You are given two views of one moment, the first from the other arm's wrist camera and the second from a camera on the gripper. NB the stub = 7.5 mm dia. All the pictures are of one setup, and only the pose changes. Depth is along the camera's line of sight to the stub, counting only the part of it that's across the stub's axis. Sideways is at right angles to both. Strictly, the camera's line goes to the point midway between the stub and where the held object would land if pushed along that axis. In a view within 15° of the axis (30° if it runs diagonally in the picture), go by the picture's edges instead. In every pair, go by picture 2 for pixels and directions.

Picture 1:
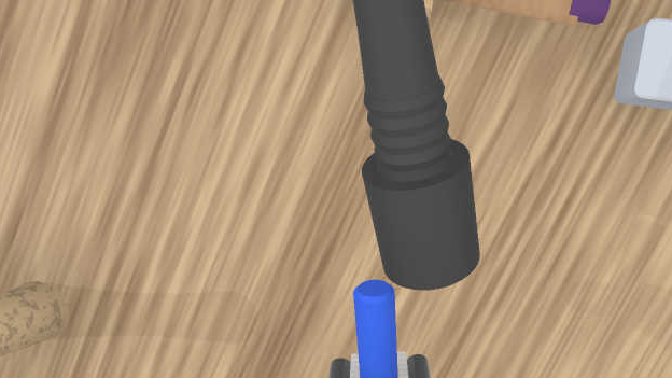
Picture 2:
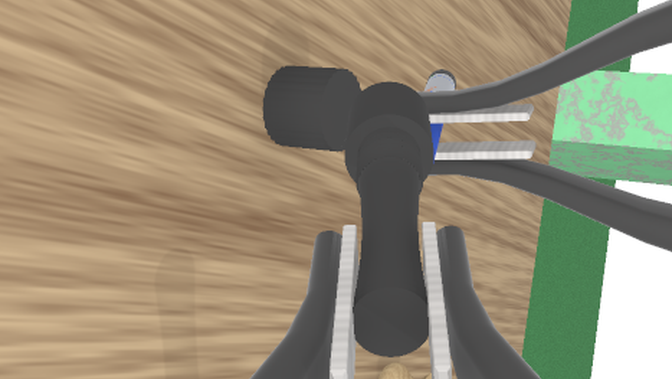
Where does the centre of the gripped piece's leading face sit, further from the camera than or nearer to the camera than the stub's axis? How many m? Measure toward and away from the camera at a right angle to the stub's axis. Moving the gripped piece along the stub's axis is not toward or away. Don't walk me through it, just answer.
nearer, 0.0073 m

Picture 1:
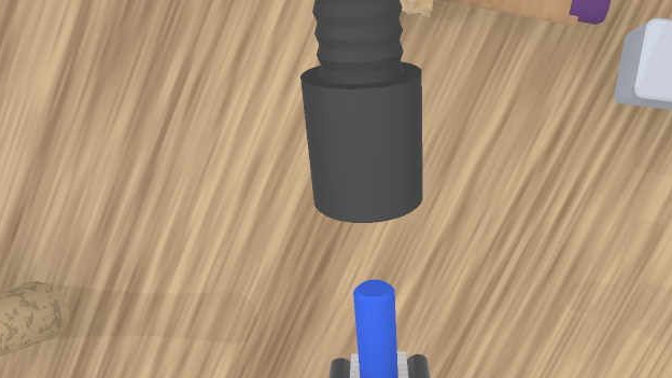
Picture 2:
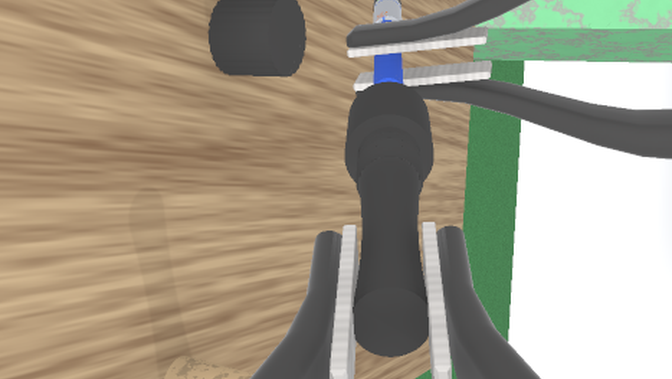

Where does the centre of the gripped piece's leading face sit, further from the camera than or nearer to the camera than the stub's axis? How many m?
0.0000 m
